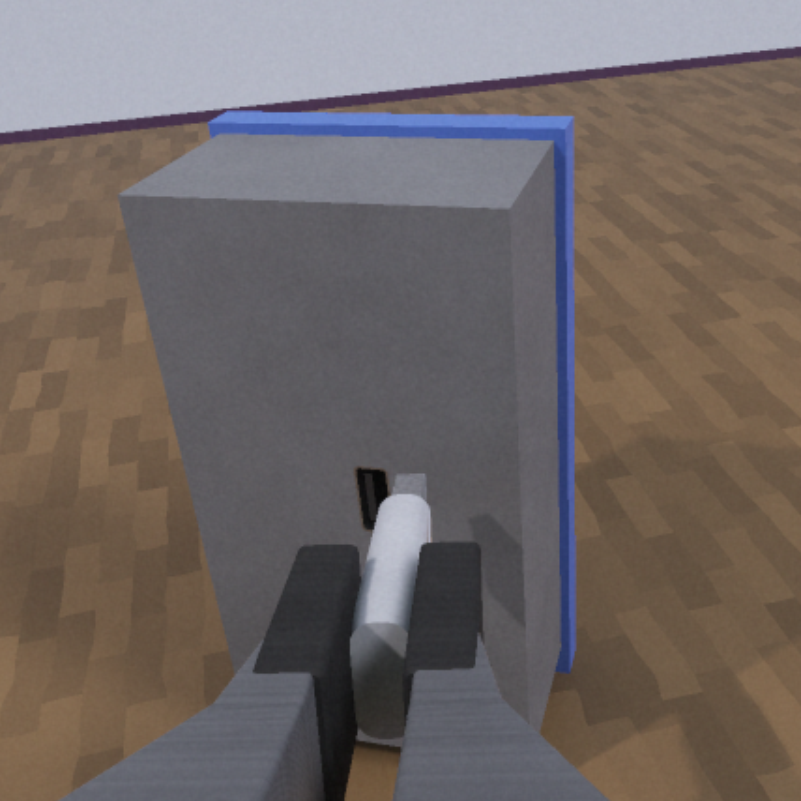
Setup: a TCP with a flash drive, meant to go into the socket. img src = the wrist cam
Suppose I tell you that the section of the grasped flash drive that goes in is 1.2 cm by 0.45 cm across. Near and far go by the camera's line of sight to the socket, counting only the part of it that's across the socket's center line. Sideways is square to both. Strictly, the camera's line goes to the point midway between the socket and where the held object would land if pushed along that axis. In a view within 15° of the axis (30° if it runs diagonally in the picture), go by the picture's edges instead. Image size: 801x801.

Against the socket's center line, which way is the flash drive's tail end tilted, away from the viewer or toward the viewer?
toward
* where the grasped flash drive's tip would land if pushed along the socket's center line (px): x=429, y=475
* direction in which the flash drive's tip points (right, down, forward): [0.00, -0.34, 0.94]
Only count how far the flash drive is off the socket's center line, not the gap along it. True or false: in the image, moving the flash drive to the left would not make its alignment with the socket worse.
True
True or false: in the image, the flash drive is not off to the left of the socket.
True
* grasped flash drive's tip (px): x=412, y=509
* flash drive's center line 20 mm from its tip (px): x=402, y=571
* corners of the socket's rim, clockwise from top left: x=355, y=467, x=385, y=470, x=392, y=532, x=364, y=529
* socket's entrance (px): x=374, y=500
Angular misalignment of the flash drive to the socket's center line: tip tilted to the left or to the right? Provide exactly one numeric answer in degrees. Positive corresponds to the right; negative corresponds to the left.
-7
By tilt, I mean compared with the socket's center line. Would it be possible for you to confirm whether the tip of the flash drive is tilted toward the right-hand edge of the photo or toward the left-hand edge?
It is tilted toward the left-hand edge.
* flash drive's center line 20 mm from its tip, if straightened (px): x=369, y=593
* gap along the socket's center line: 9.4 mm
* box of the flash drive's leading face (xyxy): [396, 472, 429, 544]
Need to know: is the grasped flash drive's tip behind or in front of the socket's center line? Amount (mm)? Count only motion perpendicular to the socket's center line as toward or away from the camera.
10.3 mm in front
